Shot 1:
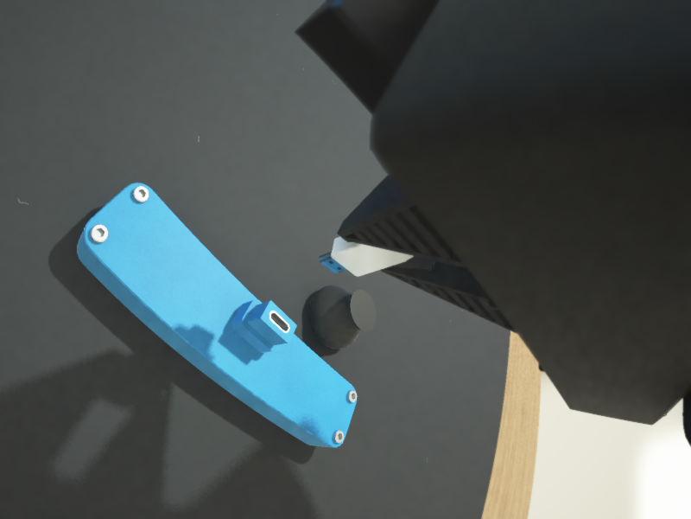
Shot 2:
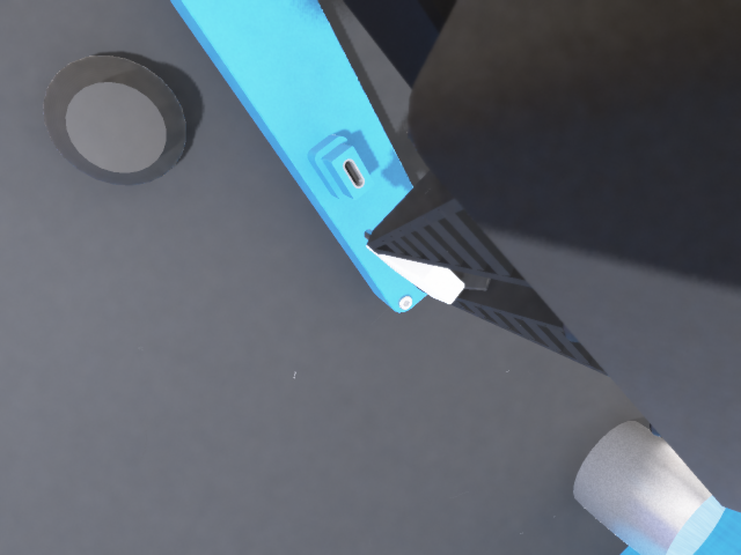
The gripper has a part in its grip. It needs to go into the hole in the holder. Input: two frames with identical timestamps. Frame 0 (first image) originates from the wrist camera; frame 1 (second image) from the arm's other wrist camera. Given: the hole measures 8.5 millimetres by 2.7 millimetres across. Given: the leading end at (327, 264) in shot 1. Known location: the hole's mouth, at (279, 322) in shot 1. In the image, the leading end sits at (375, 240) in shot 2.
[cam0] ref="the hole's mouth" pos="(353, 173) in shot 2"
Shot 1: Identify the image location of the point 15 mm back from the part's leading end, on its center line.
(367, 250)
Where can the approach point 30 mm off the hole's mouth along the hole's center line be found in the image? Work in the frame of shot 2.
(408, 194)
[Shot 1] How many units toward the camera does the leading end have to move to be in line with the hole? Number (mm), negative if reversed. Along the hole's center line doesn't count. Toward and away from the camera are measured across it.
4.3
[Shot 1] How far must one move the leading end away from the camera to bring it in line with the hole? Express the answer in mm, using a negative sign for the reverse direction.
-4.3
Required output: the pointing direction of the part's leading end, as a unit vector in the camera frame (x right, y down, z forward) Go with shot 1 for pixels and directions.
[-0.76, 0.28, 0.59]
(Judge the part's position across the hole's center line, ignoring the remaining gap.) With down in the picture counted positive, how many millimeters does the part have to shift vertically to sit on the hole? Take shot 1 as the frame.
12.7 mm
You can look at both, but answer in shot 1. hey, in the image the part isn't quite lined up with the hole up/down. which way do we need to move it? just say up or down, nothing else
down
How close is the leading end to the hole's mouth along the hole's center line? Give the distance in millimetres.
23.6 mm
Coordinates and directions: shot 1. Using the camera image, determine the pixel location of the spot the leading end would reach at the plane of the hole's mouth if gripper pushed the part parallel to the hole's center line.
(277, 283)
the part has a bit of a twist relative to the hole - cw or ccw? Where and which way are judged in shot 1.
ccw
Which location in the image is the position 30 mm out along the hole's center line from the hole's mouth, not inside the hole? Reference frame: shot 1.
(348, 304)
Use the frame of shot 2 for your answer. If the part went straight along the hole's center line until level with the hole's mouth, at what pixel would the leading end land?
(338, 217)
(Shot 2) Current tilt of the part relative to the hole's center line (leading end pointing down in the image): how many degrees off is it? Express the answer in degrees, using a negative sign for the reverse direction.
0
